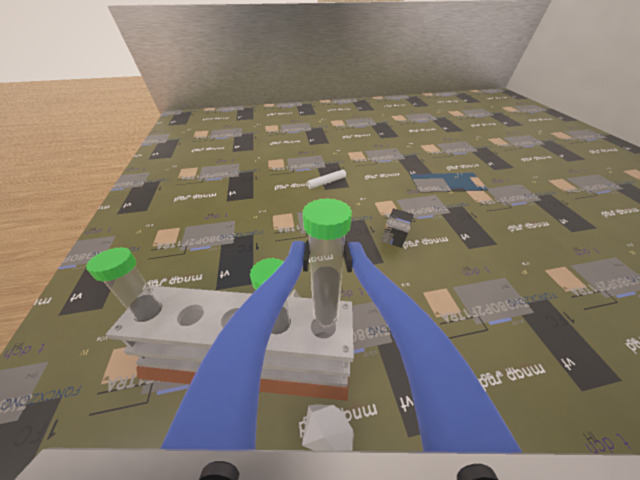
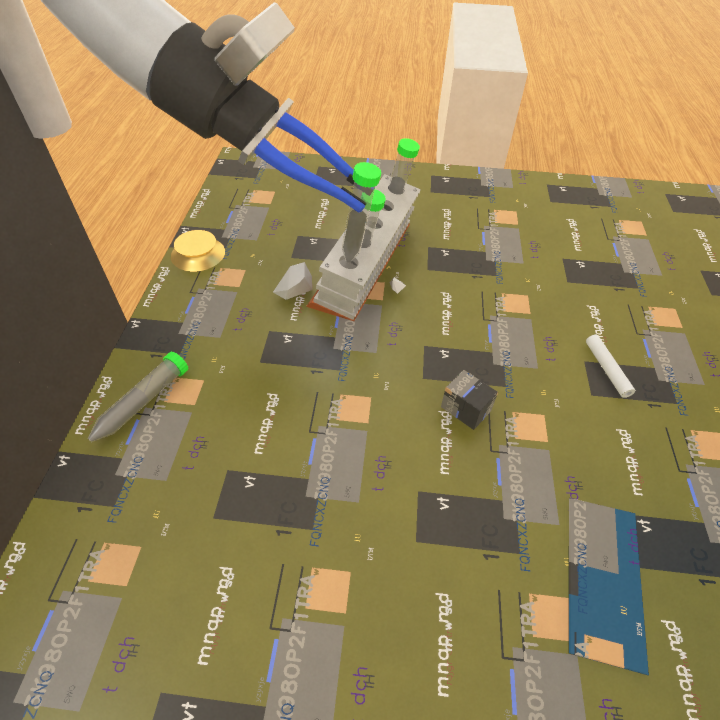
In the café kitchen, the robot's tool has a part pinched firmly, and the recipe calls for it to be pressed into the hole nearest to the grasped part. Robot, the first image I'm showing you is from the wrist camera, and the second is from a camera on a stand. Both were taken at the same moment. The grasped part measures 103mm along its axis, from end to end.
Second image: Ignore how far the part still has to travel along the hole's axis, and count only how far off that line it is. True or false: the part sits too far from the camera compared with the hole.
False
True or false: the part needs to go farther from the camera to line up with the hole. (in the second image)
True
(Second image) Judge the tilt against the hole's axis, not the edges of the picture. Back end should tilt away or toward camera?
toward
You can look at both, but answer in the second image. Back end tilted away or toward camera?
away
